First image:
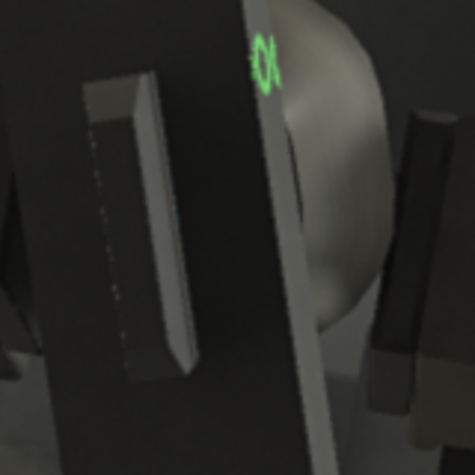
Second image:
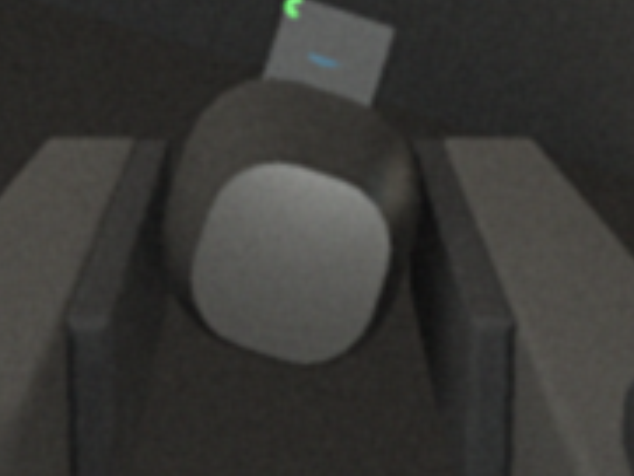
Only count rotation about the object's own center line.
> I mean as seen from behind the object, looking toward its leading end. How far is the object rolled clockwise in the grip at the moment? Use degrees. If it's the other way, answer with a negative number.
18.2
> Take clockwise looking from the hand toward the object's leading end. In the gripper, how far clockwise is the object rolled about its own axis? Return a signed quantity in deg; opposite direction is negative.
18.2
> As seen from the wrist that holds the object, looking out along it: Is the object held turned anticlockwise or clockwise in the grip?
clockwise
